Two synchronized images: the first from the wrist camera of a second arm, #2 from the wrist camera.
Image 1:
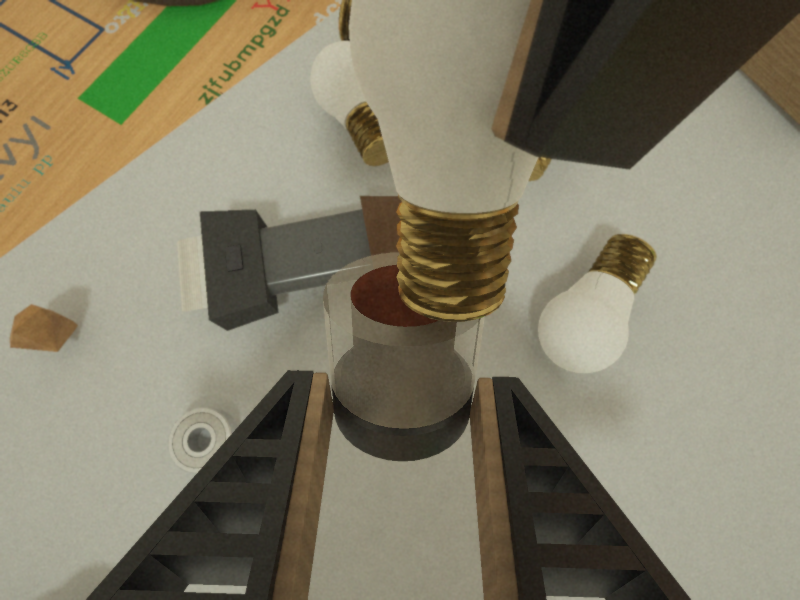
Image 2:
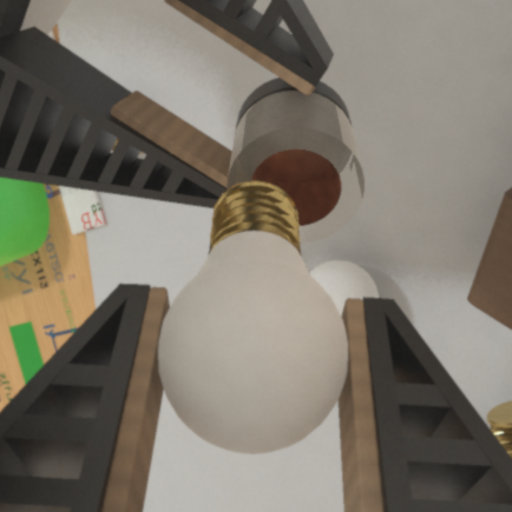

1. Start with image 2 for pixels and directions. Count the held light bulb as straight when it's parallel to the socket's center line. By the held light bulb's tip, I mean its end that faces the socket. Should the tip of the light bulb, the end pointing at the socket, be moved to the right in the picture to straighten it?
Yes
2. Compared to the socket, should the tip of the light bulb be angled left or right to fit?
Right.
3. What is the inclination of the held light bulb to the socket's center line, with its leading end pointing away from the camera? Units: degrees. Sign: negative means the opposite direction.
0.0
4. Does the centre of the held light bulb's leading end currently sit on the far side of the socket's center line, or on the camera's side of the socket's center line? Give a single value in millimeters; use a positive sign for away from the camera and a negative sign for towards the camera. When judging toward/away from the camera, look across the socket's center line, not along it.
3.1
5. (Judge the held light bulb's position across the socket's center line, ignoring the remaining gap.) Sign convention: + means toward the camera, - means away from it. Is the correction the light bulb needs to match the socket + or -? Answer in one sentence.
The correction is +.
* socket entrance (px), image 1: (405, 292)
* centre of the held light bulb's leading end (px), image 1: (450, 292)
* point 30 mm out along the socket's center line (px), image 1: (411, 51)
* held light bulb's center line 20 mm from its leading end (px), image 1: (462, 132)
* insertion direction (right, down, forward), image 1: [-0.02, 0.81, 0.58]
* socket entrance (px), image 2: (295, 189)
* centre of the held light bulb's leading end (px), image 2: (255, 214)
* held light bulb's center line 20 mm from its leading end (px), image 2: (254, 299)
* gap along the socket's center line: 3.1 mm
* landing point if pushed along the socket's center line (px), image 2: (256, 204)
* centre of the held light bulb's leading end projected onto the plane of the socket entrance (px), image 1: (449, 311)
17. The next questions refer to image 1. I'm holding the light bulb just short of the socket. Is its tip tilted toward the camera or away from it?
Toward the camera.
